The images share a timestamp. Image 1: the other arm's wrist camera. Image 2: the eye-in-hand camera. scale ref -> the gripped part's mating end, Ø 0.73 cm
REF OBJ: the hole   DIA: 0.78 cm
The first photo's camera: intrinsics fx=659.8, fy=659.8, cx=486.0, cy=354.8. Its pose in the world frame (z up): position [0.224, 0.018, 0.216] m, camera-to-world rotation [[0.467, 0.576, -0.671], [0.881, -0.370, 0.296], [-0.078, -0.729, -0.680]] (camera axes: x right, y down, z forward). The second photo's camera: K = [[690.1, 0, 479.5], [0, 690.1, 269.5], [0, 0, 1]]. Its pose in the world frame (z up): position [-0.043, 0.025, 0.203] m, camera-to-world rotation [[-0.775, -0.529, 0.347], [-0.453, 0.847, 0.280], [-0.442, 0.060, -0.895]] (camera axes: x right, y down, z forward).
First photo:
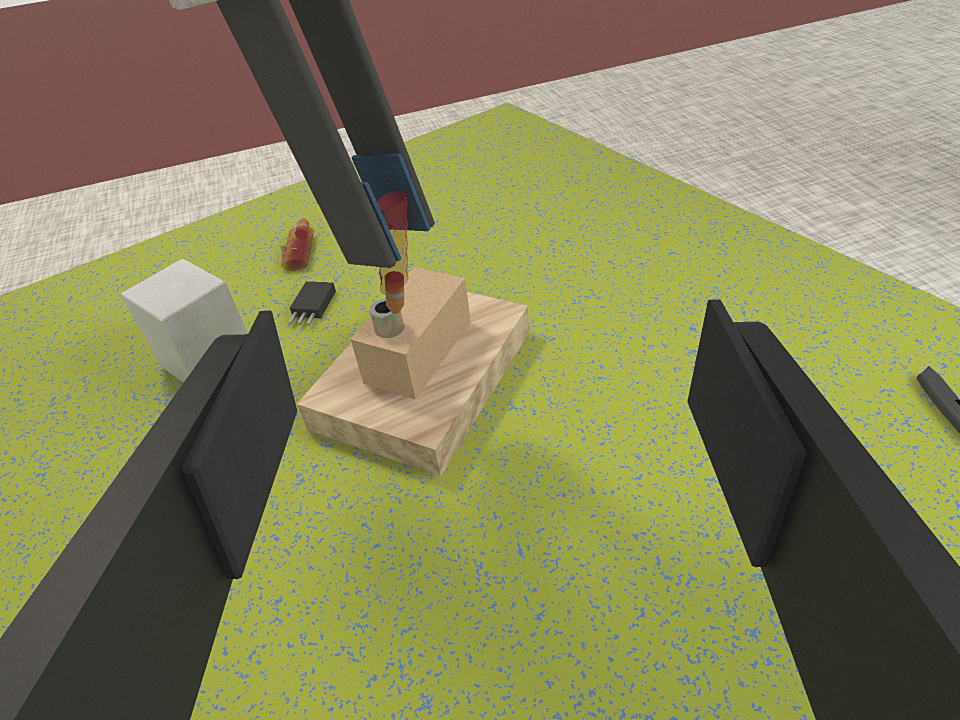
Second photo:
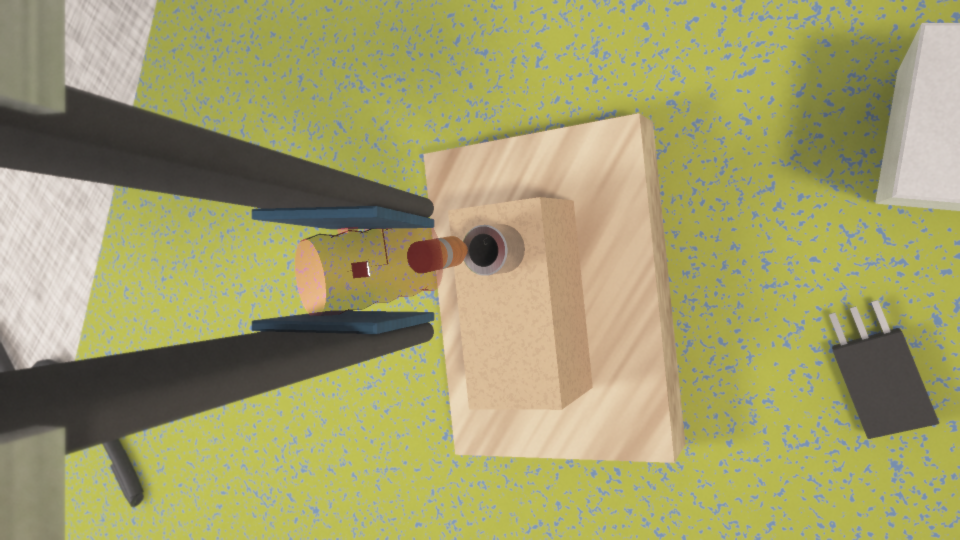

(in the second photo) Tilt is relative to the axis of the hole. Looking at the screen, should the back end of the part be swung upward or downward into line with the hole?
upward
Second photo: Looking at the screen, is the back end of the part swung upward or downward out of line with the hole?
downward
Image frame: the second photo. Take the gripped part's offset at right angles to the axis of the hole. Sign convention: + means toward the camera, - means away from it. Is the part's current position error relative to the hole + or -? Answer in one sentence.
The error is -.
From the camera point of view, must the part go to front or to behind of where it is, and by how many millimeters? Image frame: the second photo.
To front, 5.7 mm
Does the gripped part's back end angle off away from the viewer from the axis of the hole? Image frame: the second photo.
yes
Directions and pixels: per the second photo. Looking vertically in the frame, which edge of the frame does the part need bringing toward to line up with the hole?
The bottom edge
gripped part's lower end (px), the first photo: (395, 310)
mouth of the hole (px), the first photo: (384, 307)
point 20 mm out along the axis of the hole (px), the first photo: (374, 266)
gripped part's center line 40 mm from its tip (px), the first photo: (392, 222)
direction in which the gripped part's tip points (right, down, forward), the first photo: [-0.07, 0.73, 0.68]
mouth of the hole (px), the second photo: (483, 250)
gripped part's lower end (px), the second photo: (461, 249)
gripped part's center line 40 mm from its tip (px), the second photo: (345, 272)
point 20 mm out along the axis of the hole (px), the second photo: (442, 253)
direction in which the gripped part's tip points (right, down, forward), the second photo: [0.54, -0.13, 0.83]
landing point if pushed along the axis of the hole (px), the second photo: (462, 249)
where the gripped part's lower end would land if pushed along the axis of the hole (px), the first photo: (395, 311)
